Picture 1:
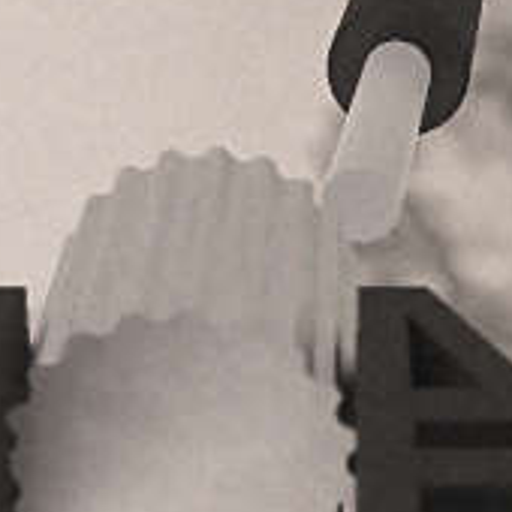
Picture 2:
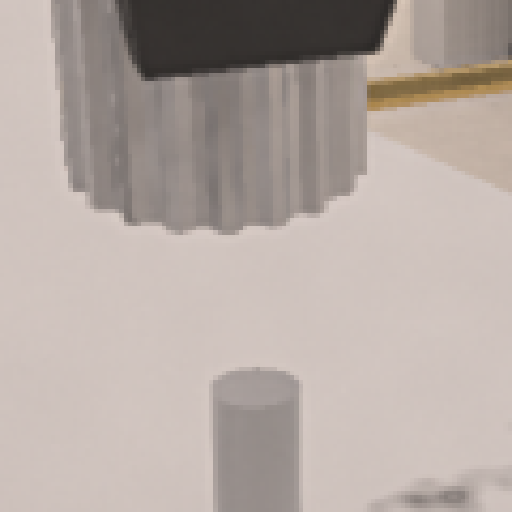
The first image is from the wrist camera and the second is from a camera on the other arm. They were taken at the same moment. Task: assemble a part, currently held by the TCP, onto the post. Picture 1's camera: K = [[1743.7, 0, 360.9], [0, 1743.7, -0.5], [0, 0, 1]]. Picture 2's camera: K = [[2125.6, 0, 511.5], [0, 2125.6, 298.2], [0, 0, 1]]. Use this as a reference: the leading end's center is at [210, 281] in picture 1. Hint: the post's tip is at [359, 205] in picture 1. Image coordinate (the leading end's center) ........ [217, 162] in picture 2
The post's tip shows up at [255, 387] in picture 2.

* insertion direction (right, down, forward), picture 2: [-0.03, 0.92, 0.40]
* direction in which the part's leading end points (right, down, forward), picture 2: [-0.03, 0.86, 0.51]
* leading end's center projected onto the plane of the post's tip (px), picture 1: [245, 202]
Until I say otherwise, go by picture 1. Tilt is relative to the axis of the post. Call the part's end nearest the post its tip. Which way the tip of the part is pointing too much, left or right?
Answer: It points too much to the left.
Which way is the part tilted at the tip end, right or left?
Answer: Left
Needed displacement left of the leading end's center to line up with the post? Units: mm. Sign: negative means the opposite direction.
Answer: -8
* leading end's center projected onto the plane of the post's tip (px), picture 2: [222, 336]
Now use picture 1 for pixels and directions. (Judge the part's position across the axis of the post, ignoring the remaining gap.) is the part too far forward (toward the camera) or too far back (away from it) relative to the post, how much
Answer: too far back, 3 mm
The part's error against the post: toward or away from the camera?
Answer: Away
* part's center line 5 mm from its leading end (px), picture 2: [215, 97]
